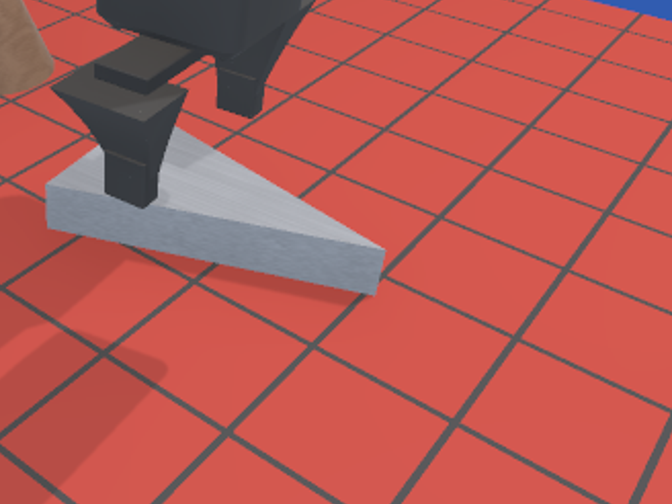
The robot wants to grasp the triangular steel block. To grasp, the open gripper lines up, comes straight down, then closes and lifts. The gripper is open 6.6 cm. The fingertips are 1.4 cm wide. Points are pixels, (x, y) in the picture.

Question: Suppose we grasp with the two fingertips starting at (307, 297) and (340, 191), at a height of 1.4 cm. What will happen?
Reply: It swings in the fingers, since they grip too far from its center of mass.
